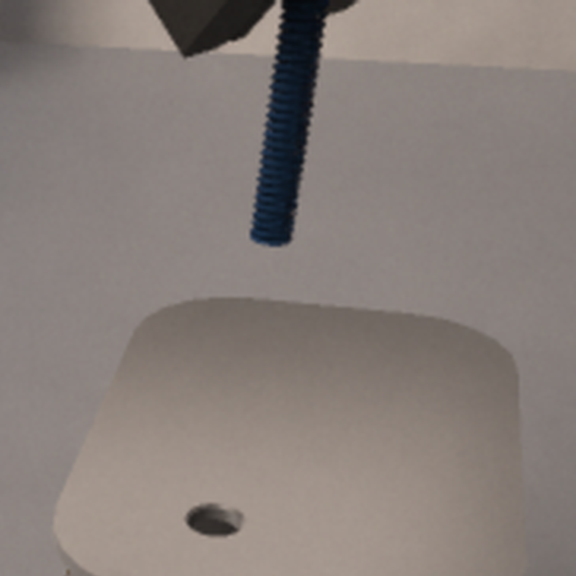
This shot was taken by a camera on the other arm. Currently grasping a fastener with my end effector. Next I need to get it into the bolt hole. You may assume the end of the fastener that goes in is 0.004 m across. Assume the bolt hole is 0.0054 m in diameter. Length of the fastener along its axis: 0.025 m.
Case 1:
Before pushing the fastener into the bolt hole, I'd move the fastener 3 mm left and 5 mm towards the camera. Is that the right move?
No. Swing the fastener's tail end 2.2° left and 3.0° towards the camera, pivoting on its tip. Then make that move, and push it straight in.
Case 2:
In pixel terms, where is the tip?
(270, 239)
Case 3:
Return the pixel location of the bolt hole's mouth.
(215, 519)
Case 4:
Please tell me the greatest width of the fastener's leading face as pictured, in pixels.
43 px
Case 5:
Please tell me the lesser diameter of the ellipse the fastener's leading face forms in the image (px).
14 px
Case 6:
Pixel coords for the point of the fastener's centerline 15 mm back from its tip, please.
(297, 54)
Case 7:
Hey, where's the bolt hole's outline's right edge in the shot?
(241, 521)
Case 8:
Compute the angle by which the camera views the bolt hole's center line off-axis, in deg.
57.2°
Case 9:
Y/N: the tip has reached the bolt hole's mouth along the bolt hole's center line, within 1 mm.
No
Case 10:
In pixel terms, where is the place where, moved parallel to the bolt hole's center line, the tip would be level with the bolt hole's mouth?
(243, 494)
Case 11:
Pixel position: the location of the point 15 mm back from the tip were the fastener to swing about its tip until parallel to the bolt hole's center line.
(290, 56)
